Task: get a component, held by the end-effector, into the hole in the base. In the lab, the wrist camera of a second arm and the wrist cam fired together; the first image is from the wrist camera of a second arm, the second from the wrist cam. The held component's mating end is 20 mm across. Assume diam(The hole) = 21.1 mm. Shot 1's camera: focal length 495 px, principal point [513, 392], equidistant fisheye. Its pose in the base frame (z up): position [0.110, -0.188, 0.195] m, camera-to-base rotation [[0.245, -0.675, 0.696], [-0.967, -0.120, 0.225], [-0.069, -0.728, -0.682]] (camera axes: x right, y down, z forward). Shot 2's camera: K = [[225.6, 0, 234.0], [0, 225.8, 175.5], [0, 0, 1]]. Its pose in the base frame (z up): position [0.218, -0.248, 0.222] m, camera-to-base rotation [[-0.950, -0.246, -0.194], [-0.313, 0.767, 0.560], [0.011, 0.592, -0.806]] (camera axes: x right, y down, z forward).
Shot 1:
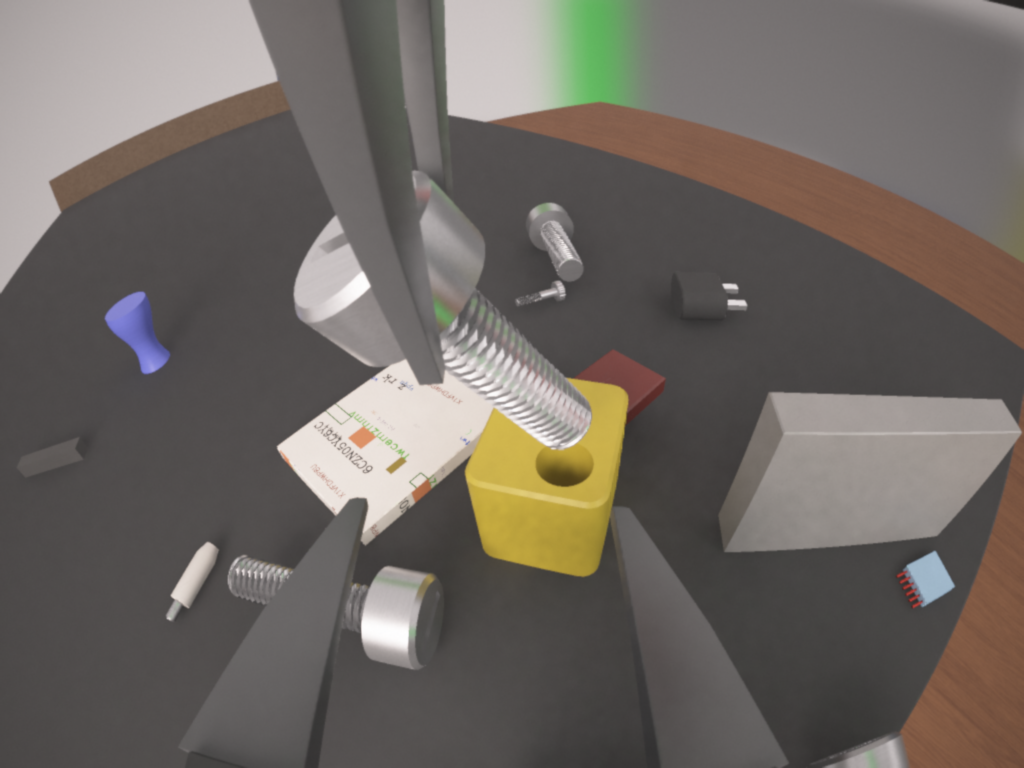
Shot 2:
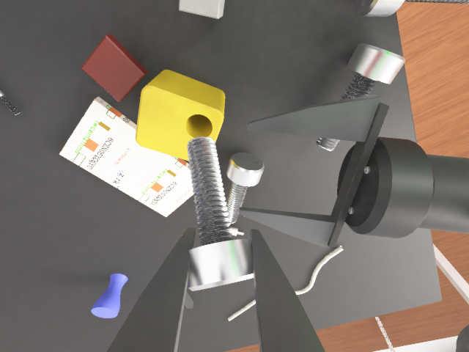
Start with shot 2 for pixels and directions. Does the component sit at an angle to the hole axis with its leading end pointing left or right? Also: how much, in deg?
left, 19°
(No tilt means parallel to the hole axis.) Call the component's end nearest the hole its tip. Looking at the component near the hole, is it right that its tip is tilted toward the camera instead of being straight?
Yes
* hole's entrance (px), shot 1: [564, 463]
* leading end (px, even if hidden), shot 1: [564, 421]
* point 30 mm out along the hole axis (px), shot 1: [565, 403]
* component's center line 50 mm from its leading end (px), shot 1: [469, 338]
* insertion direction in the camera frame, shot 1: [0.07, 0.73, 0.68]
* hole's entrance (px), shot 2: [199, 127]
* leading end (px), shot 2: [200, 143]
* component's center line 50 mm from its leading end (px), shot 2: [212, 212]
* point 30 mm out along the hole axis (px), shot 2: [194, 145]
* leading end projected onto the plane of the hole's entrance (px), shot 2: [204, 127]
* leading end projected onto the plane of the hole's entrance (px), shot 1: [564, 472]
